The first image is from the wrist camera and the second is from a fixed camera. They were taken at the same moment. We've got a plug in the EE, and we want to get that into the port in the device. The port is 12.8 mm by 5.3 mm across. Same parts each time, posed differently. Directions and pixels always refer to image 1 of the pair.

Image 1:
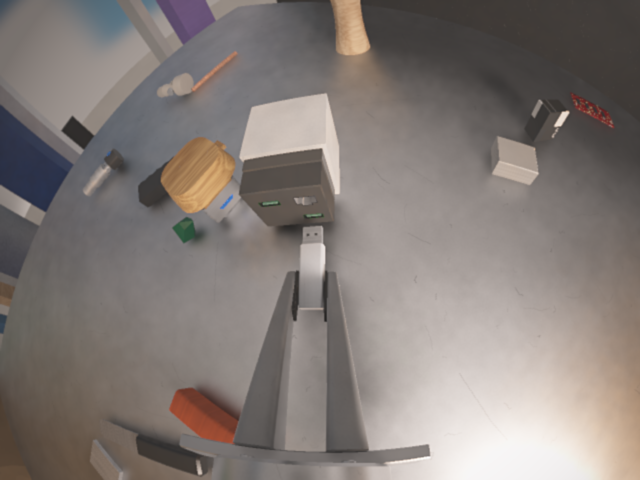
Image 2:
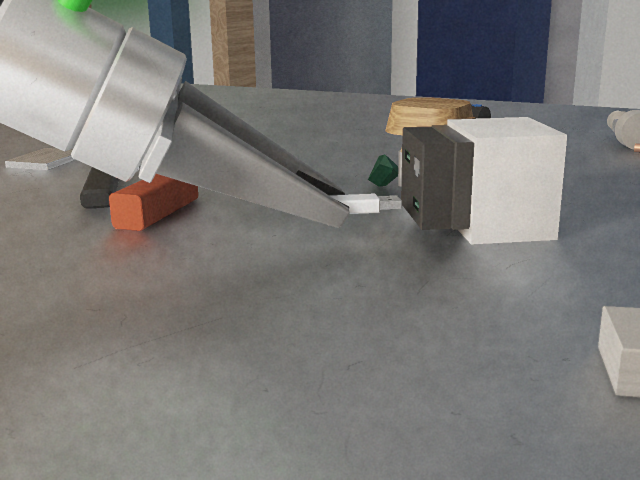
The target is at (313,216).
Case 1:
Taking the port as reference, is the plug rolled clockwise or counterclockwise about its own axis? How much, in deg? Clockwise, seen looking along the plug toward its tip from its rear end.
Counterclockwise, 1°
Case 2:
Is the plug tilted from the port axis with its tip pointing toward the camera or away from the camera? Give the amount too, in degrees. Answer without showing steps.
0°
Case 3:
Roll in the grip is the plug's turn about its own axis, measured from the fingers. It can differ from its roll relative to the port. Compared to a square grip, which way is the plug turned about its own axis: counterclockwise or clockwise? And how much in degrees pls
Counterclockwise, 11°
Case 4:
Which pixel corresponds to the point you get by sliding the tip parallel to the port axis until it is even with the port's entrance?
(313,214)
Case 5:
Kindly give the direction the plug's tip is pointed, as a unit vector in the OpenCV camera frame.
[0.00, -0.94, 0.34]

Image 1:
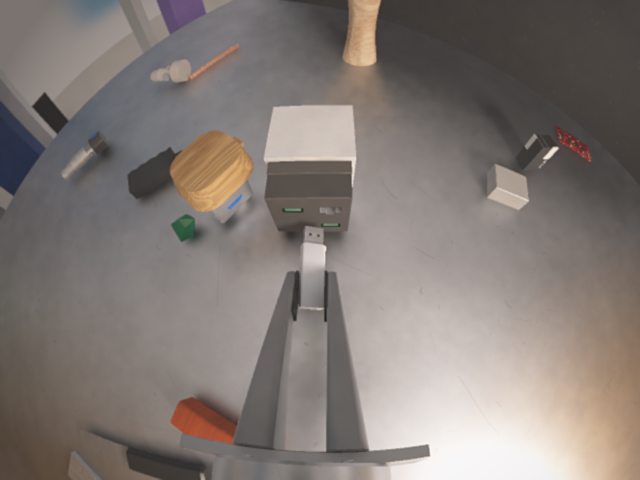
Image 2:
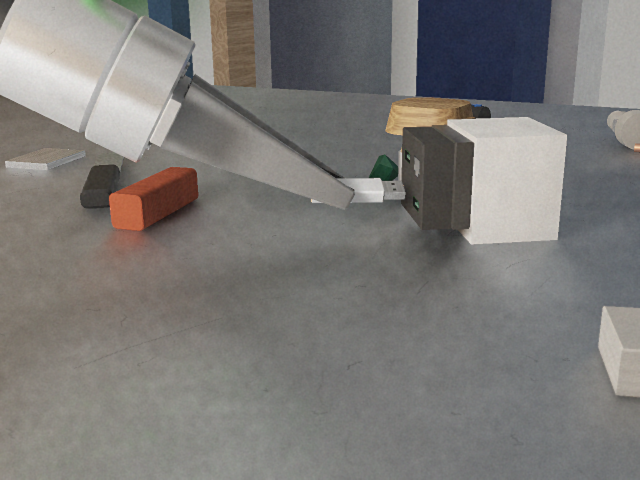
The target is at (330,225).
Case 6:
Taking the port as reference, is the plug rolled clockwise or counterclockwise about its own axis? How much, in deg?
Clockwise, 19°
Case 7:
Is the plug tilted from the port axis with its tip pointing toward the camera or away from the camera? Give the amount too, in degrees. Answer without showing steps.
Away, 2°
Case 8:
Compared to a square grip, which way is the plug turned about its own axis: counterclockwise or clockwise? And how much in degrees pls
Clockwise, 19°
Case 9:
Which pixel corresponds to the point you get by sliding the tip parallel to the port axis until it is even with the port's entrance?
(313,222)
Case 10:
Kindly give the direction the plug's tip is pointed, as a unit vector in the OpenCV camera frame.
[0.01, -0.92, 0.38]

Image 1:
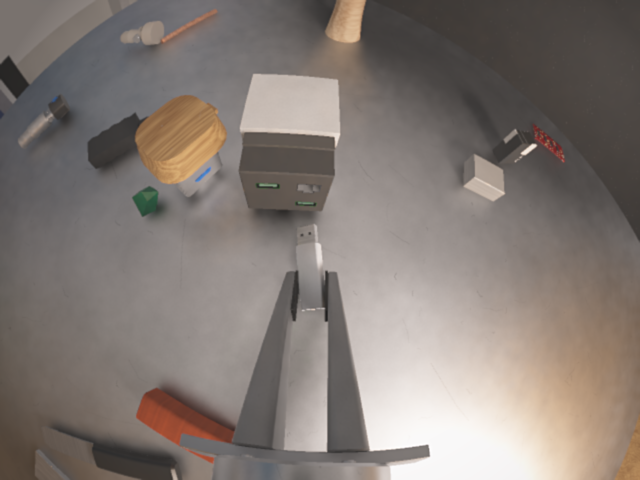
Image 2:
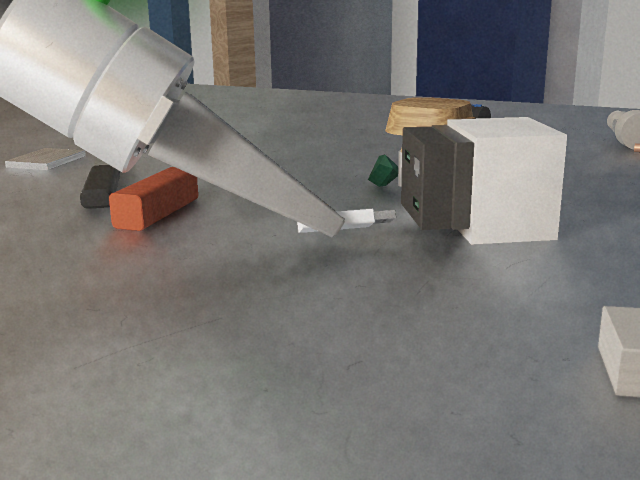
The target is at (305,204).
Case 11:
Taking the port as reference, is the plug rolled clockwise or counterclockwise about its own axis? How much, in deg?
Counterclockwise, 29°
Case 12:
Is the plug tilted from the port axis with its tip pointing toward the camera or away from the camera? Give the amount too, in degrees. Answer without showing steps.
Toward, 1°
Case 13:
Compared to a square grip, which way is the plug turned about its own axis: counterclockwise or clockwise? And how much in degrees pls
Counterclockwise, 19°
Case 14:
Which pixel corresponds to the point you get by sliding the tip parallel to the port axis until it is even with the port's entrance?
(306,207)
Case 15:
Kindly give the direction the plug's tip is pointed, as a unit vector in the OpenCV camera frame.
[-0.11, -0.96, 0.25]

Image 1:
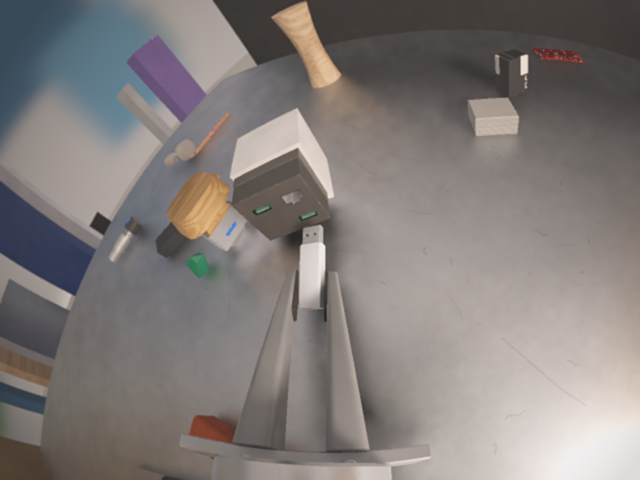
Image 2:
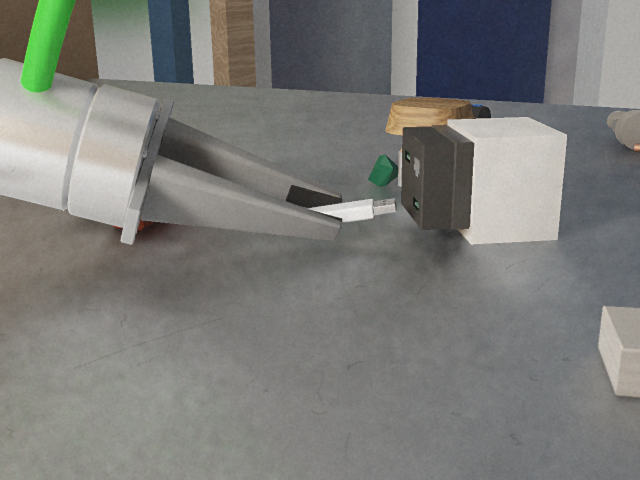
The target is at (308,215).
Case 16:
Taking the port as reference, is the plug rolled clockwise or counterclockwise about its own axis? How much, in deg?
Counterclockwise, 1°
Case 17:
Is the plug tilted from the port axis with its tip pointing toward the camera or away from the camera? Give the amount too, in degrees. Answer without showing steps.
Toward, 14°
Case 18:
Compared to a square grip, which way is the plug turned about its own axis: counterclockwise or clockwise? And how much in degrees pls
Counterclockwise, 23°
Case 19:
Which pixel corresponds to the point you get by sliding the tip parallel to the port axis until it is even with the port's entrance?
(311,213)
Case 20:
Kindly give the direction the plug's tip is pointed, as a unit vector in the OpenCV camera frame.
[0.00, -0.94, 0.34]

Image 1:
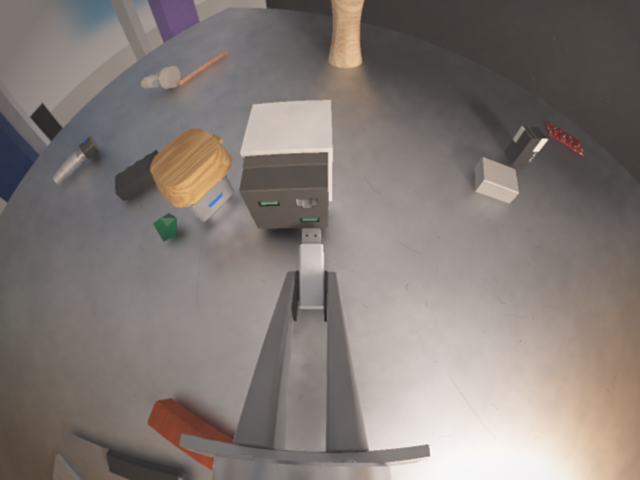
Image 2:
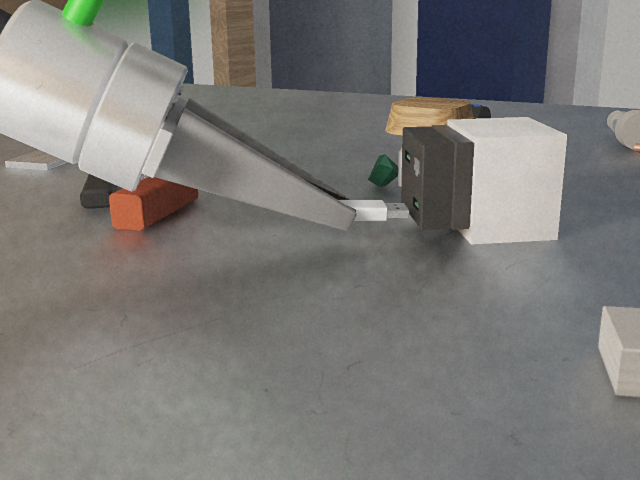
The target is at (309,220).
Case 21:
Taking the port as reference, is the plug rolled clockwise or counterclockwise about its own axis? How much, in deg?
Clockwise, 4°
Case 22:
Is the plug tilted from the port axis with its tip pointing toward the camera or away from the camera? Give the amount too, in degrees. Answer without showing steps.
Away, 3°
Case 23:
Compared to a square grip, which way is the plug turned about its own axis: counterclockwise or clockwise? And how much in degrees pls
Clockwise, 4°
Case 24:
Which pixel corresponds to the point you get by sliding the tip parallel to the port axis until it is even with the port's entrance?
(311,222)
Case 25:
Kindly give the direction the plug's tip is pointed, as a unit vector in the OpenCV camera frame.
[-0.03, -0.89, 0.45]

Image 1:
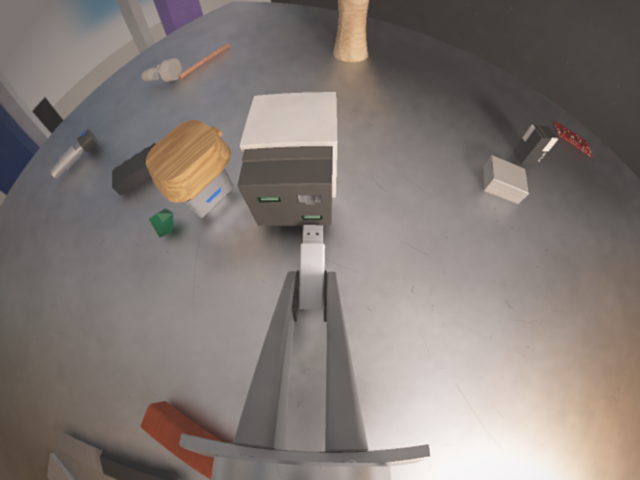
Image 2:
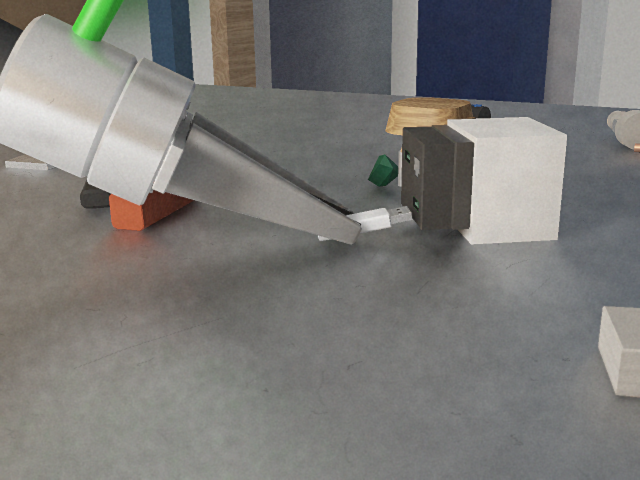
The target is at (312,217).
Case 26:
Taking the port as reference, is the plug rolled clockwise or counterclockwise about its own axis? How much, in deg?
0°
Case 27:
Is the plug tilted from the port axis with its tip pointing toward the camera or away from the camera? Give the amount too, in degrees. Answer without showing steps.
Toward, 9°
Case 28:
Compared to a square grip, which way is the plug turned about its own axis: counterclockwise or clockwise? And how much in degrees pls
0°
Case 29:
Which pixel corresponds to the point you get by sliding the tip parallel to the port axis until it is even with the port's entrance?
(313,221)
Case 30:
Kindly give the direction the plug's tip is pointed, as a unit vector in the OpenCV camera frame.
[0.01, -0.97, 0.23]
